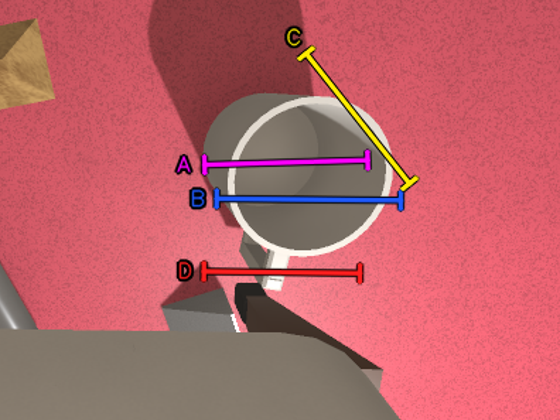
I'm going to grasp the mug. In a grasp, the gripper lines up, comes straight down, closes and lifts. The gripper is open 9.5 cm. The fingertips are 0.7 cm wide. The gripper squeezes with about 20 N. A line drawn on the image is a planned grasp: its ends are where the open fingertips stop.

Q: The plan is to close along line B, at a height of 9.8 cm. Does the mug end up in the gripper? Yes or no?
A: No
